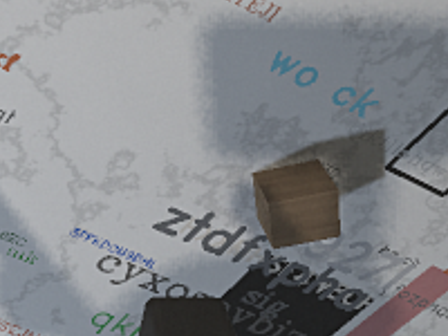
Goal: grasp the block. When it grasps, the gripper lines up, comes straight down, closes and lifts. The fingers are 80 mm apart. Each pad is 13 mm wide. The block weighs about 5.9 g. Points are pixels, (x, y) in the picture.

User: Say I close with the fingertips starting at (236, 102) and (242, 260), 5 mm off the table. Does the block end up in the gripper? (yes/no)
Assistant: no
